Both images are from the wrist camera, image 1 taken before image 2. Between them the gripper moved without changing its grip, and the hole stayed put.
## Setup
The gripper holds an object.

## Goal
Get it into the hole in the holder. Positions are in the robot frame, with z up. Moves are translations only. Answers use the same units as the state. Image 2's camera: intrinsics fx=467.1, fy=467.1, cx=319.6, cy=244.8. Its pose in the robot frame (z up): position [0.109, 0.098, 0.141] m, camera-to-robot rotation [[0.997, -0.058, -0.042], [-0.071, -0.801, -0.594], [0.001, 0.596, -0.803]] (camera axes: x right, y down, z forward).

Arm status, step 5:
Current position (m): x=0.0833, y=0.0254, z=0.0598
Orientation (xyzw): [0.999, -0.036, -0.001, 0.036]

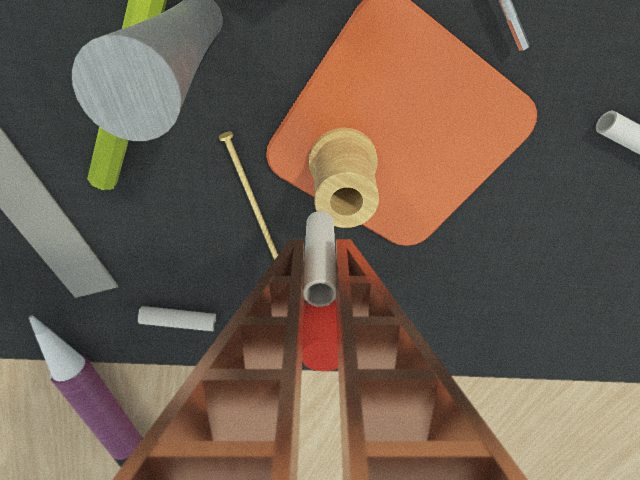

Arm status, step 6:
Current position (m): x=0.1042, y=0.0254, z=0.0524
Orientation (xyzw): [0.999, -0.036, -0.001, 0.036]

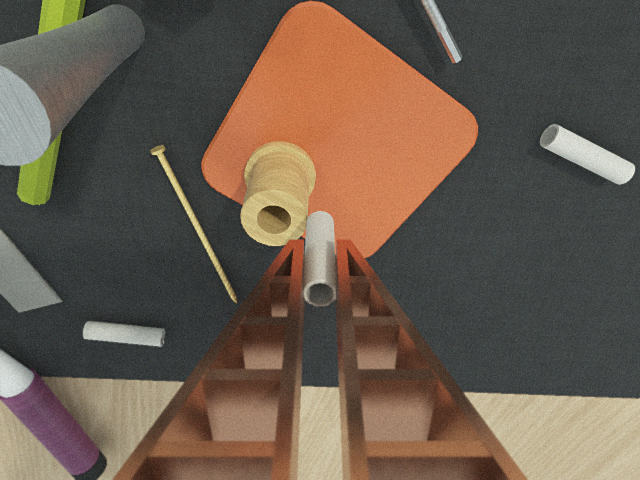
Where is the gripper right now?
x=0.1042, y=0.0254, z=0.0524
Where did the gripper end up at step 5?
x=0.0833, y=0.0254, z=0.0598
